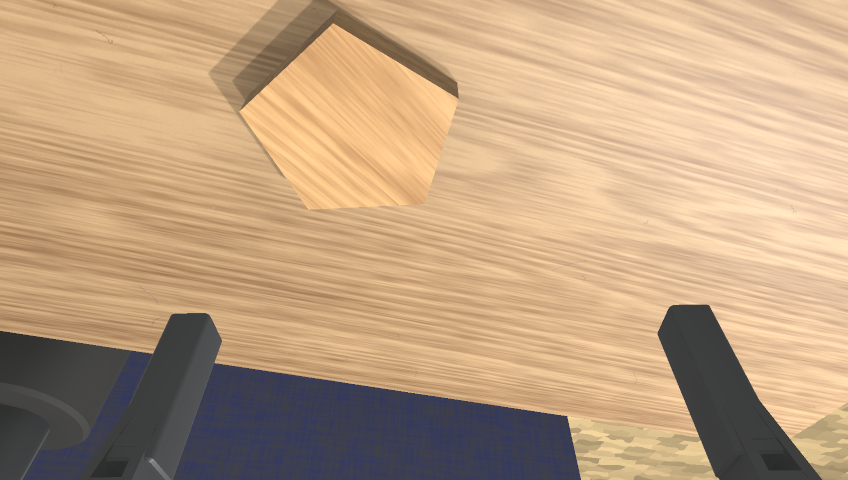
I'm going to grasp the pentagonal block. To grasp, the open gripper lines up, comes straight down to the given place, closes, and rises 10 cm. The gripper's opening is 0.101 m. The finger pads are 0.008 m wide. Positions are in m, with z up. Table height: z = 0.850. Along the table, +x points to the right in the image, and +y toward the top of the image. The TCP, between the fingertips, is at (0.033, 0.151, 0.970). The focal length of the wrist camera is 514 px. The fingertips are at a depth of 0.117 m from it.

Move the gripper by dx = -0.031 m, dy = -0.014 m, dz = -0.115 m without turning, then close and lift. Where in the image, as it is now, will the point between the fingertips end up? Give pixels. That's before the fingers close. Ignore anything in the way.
(356, 122)

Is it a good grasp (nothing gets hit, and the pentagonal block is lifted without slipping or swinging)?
Yes

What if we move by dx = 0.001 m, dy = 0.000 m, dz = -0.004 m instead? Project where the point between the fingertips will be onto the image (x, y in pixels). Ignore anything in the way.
(440, 309)

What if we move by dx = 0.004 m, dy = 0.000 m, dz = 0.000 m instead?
(455, 323)

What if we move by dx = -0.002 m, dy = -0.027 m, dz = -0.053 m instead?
(426, 251)

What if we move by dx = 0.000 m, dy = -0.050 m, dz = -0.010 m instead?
(433, 398)

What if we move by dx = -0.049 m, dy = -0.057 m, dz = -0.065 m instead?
(307, 282)

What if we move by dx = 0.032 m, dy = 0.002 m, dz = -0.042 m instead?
(546, 202)

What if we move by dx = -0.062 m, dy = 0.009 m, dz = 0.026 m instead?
(93, 409)

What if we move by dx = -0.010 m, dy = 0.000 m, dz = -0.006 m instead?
(394, 302)
